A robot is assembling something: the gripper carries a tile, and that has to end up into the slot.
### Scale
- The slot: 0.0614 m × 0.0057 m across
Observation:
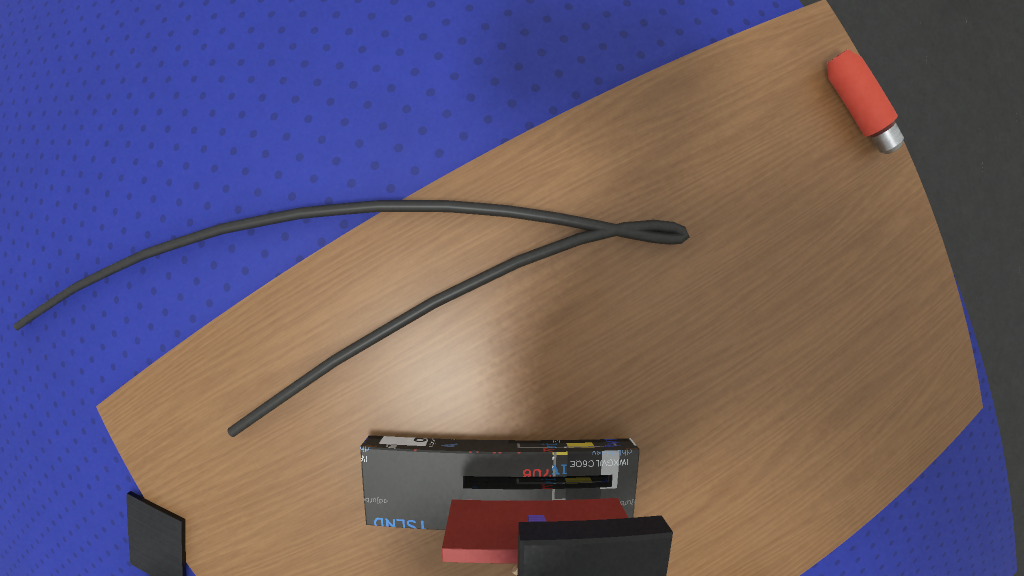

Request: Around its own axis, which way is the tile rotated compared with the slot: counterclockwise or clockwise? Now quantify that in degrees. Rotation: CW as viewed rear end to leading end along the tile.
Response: 0.0°
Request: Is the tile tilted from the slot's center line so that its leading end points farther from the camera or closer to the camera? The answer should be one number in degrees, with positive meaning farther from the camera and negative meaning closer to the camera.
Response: 0.2
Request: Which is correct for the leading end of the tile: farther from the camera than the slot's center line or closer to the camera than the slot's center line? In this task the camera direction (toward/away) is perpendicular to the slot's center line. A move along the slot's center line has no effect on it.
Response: Closer
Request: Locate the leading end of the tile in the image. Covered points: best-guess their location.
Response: [535, 506]
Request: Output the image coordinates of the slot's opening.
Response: [538, 482]
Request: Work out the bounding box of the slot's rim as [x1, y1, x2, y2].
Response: [462, 474, 612, 488]
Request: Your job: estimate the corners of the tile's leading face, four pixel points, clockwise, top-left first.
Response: [451, 499], [617, 497], [616, 509], [452, 511]
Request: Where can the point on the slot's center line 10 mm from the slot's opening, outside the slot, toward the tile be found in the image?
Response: [540, 493]
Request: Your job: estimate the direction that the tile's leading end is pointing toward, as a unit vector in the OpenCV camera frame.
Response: [-0.03, -0.02, 1.00]
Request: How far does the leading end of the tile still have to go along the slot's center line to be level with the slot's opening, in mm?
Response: 22.8 mm
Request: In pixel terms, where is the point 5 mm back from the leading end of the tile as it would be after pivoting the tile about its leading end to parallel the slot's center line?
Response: [536, 512]
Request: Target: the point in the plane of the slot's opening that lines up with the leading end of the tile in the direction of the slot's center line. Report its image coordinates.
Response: [531, 481]
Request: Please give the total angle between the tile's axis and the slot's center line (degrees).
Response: 0.2
